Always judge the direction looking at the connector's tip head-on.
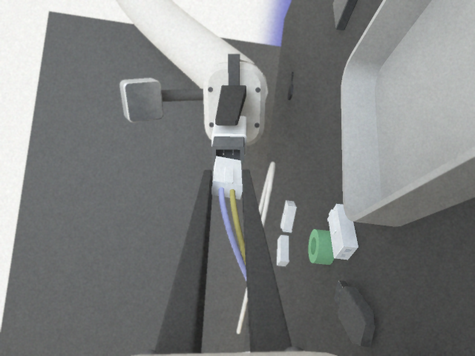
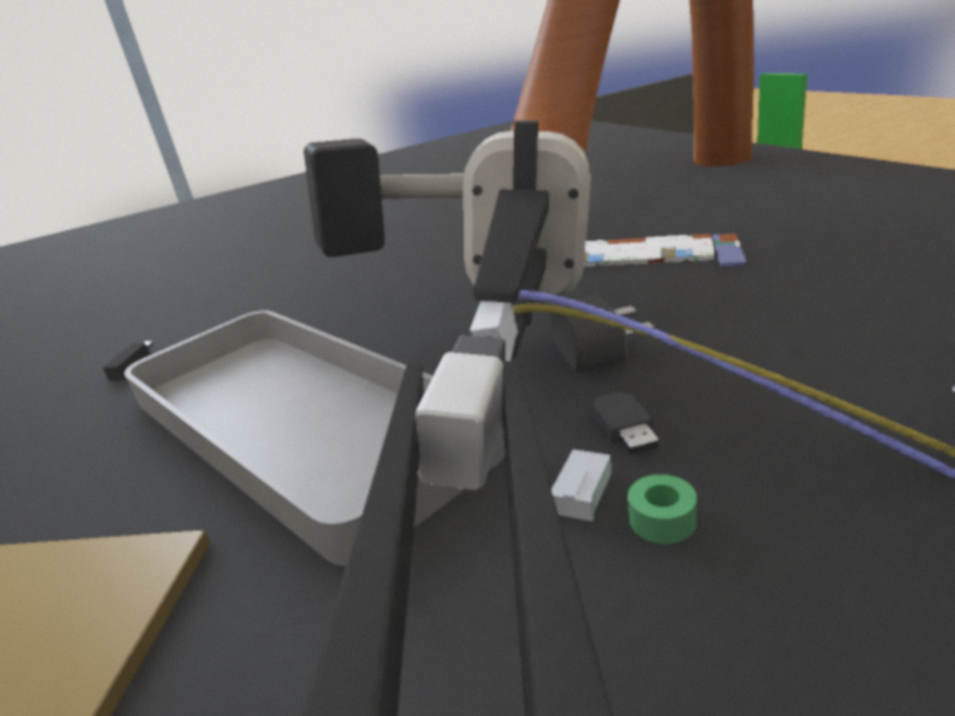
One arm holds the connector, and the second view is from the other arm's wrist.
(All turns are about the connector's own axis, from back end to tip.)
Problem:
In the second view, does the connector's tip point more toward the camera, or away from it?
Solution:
toward
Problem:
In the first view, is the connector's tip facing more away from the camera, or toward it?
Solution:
away
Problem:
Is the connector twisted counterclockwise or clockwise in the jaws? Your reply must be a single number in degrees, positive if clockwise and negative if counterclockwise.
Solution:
-13
